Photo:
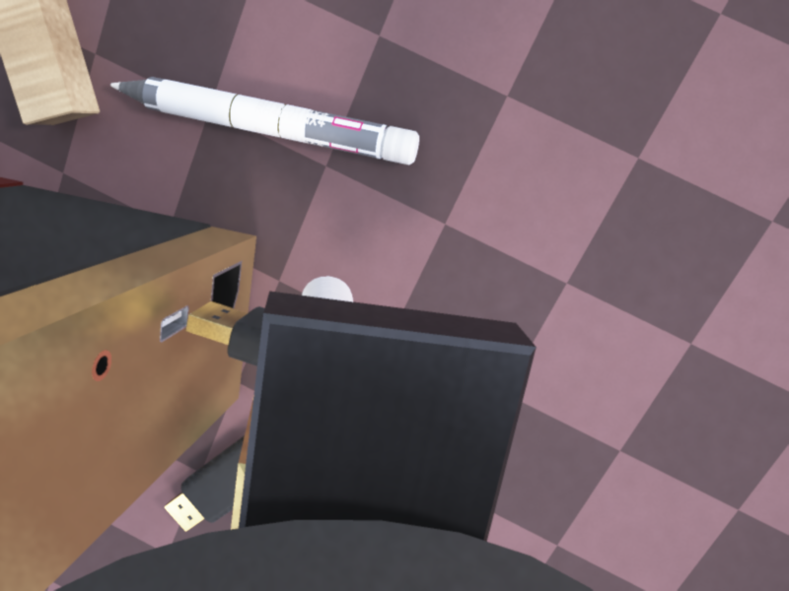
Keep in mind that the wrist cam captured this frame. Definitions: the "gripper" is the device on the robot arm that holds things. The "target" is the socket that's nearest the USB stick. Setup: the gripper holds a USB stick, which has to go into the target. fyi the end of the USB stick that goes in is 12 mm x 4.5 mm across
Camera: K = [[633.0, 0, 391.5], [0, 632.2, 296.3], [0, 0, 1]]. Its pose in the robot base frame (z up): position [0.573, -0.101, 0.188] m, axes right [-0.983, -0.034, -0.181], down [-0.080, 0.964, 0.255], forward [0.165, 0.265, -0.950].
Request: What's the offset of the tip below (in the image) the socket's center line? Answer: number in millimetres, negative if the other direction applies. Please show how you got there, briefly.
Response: Tip at x=197, y=315, socket at x=174, y=323
Gap along the axis ≈ 5.3 mm
Pushed straight in, it lands at x=178, y=310
Its miss has a component of 12.9 px toward the top of the picture
Scale that way ≈ 4.04 px/mm
Offset = 12.9 / 4.04 = 3.2 mm
Final answer: -3.2
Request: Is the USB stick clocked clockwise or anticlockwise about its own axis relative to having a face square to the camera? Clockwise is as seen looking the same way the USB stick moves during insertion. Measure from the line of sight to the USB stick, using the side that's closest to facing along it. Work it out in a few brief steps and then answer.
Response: Across its tip, its midline runs from x=196, y=323 to x=199, y=307
Square to the camera, that would run from x=194, y=324 to x=201, y=306
So it's rolled about 24° anticlockwise
Final answer: Anticlockwise
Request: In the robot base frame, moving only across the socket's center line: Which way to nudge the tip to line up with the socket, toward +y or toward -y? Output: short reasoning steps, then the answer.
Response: Move toward the bottom of the picture ≈ 3.2 mm, along [0.13, 0.91, 0.39]
Move further from the camera ≈ 0.0 mm, along [0.05, 0.39, -0.92]
y: 3.2 × 0.91 + 0.0 × 0.39 = 2.9 mm
Final answer: +y
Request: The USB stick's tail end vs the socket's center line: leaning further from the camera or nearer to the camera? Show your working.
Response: Tip at x=197, y=315
10 mm back along its center line: x=235, y=327
If it were straight, that would be at x=235, y=324
The difference has a component of 0.7 px further from the camera
At about 1.44 px/mm, that's 0.7 / 1.44 = 0.5 mm
Its tail end leans asin(0.5 / 10) = 3° that way, so its tip points nearer to the camera
Final answer: Further
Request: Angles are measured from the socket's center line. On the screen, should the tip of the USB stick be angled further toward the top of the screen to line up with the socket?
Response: No
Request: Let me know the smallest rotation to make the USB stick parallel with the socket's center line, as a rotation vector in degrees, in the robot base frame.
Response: [0, 1, 6]
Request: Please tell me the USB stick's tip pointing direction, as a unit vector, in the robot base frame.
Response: [0.97, -0.23, 0.01]
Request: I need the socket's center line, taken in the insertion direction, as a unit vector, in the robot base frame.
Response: [0.99, -0.14, 0.00]
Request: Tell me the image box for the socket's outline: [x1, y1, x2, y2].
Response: [160, 306, 187, 340]
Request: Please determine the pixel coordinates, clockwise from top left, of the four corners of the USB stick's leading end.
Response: x=188, y=314, x=210, y=300, x=207, y=316, x=184, y=331
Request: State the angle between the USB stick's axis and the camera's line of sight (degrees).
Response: 69
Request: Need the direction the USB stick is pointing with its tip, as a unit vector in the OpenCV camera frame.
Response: [-0.95, -0.30, 0.09]
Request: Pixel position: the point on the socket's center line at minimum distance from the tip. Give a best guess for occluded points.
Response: x=194, y=327
